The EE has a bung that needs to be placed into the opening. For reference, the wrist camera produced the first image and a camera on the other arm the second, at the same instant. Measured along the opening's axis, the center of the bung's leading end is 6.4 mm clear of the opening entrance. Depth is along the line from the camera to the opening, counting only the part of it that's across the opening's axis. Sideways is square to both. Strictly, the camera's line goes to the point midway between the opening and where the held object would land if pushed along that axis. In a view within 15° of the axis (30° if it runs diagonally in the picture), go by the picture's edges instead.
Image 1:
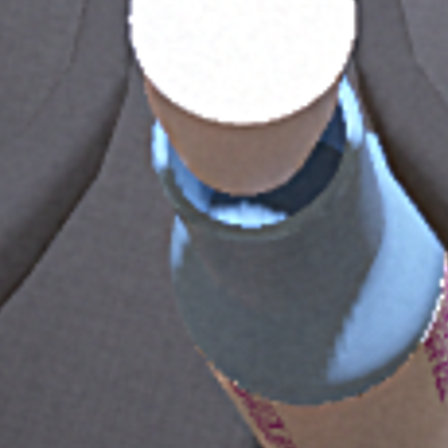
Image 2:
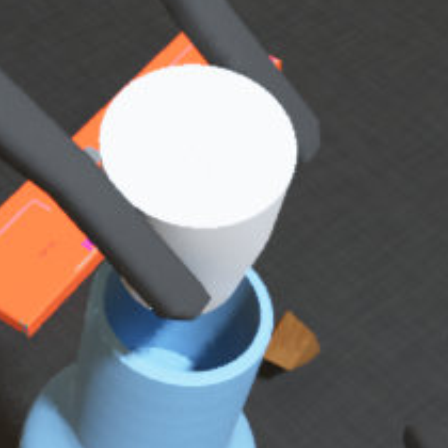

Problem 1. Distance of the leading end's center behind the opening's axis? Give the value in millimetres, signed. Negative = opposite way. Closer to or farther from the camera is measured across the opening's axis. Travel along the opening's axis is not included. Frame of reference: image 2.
0.6

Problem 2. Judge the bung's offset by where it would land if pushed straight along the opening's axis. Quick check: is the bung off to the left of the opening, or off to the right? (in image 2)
It's off to the left.

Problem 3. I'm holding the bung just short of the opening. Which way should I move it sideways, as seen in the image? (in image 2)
Right.

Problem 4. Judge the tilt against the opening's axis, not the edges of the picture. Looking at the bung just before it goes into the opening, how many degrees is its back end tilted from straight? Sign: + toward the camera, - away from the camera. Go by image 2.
+9°

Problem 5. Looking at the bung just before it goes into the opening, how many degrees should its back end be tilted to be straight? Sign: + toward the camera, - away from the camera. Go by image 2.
-9°

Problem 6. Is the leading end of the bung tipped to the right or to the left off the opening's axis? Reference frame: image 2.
right

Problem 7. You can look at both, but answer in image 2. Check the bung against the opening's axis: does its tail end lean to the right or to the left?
left
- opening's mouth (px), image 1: (255, 133)
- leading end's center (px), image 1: (243, 124)
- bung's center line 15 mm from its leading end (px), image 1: (242, 54)
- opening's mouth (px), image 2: (182, 304)
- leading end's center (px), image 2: (179, 261)
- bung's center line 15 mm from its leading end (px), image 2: (191, 186)
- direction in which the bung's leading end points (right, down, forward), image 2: [-0.04, 0.51, 0.86]
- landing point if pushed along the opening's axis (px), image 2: (170, 296)
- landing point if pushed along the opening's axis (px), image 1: (254, 150)
